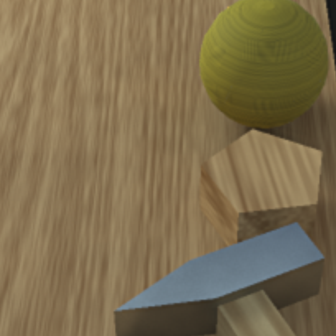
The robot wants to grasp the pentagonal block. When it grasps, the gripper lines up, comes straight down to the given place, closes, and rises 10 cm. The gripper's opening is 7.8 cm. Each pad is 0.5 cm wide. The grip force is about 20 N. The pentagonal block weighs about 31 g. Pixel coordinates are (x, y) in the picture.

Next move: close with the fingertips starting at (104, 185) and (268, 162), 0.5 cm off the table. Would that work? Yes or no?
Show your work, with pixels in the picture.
Way in: clear.
The fingers overlap it by 2.2 cm from their tips.
They only catch its edge, so the first finger pushes it aside.
Answer: No
